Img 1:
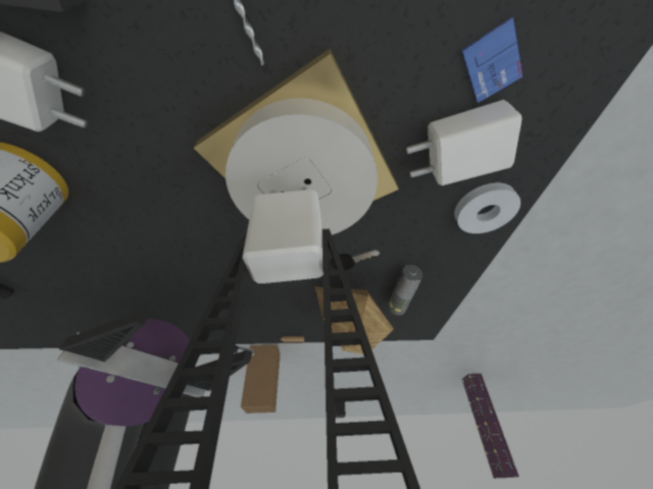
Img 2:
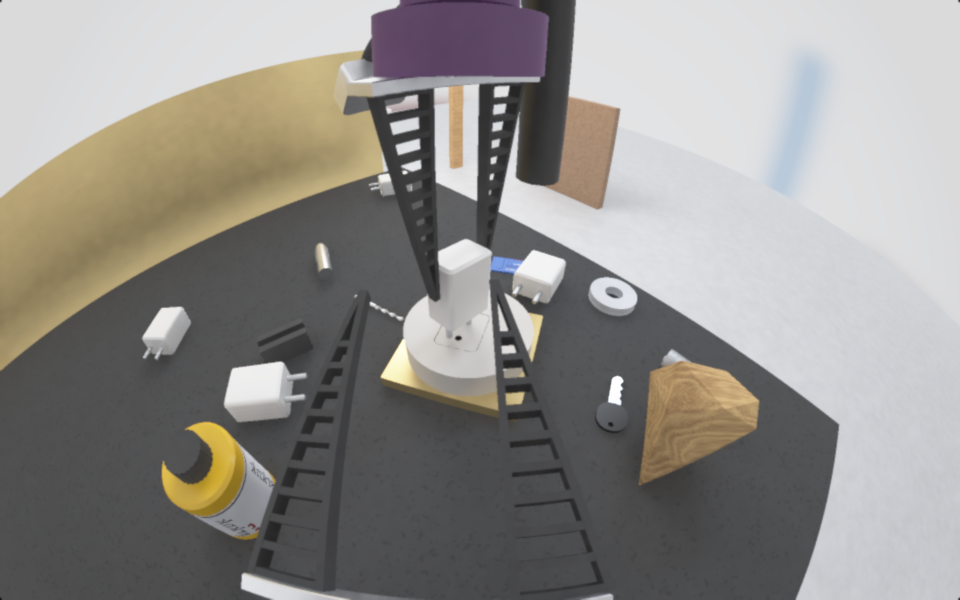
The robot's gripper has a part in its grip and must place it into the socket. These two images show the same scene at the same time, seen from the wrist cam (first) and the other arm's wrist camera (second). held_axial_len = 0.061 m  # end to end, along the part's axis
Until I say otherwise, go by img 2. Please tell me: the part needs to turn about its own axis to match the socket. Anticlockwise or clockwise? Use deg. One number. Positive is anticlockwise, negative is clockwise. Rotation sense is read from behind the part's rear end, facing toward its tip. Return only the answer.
26
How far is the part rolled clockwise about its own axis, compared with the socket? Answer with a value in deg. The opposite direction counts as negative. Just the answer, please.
26
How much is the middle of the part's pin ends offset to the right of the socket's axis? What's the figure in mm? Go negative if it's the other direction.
-3
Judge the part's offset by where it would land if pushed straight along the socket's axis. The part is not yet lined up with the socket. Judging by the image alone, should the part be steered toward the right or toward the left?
Toward the right
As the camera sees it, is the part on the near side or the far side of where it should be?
the near side
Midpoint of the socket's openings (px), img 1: (295, 188)
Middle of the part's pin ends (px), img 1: (288, 190)
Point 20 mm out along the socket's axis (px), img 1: (293, 209)
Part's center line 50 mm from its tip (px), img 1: (286, 251)
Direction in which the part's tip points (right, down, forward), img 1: [-0.07, -0.73, 0.68]
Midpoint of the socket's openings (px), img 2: (462, 328)
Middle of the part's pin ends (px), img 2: (459, 330)
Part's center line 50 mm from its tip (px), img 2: (458, 269)
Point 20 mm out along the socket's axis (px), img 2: (462, 307)
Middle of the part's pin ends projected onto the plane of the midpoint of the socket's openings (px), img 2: (459, 331)
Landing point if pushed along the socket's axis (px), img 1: (289, 189)
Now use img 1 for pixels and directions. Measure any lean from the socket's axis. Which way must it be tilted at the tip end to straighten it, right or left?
right
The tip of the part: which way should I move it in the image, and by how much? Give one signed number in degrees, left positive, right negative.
-2°
